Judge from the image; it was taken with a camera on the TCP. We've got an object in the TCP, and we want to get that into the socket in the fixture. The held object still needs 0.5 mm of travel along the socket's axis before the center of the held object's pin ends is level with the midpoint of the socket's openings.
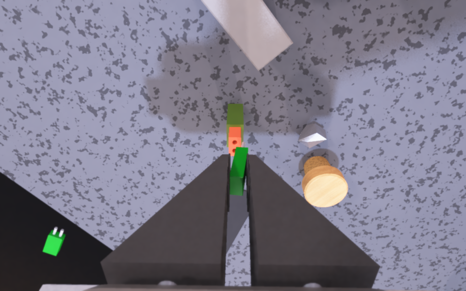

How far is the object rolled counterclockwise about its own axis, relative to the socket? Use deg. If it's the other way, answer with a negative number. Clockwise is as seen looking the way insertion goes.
0.0

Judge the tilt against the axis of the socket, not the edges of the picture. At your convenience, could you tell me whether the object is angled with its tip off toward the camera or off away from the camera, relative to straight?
Toward

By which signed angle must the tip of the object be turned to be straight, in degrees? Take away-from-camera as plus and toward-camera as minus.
+3.9°
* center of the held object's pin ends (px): [243, 147]
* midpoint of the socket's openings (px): [234, 146]
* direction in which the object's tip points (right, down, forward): [0.14, -0.56, 0.81]
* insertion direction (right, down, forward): [0.01, -0.51, 0.86]
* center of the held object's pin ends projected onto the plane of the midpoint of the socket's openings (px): [243, 146]
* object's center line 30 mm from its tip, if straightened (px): [244, 182]
